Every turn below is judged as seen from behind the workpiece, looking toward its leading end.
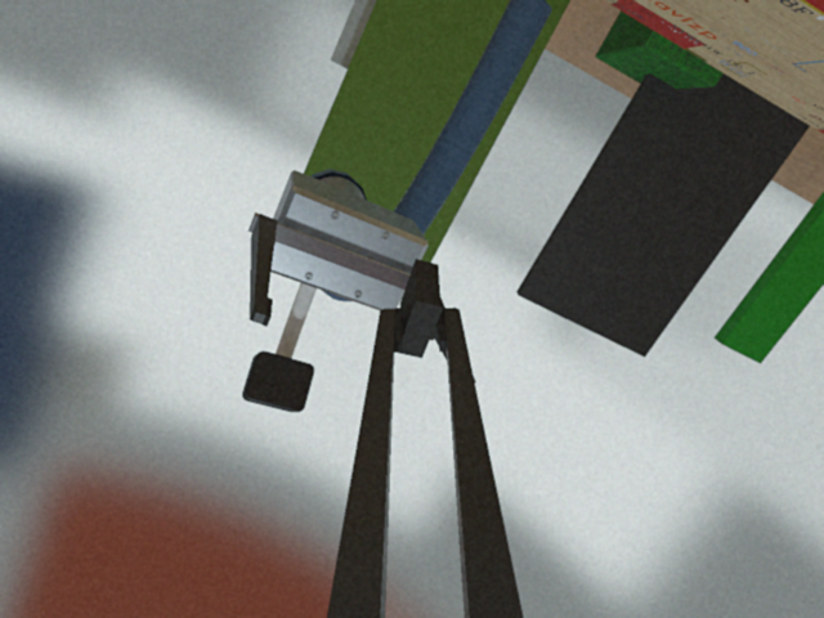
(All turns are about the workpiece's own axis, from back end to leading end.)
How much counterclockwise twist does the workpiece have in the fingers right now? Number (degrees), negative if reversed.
-17
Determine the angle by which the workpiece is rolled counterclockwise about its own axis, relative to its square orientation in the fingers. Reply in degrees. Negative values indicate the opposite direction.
-17
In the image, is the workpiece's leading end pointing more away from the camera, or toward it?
away
